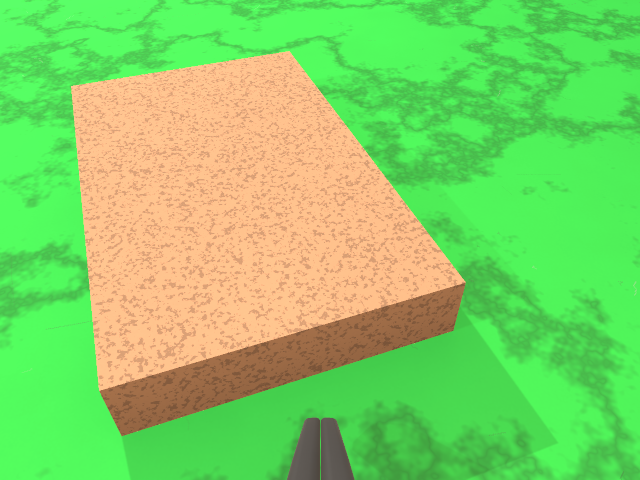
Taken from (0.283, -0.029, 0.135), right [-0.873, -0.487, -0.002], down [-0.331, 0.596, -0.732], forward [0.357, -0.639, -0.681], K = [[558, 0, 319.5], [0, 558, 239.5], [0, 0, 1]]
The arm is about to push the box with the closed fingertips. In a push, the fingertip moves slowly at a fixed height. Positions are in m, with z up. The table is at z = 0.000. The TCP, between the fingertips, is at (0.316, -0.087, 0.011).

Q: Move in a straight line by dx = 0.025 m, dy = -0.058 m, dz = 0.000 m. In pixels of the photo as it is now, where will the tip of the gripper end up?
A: (341, 248)

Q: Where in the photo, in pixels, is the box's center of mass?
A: (229, 187)

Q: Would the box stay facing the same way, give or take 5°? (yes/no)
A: no

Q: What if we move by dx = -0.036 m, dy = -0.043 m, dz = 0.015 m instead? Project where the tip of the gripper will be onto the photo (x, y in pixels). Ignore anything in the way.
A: (534, 324)

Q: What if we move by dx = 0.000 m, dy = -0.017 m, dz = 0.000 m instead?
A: (352, 376)
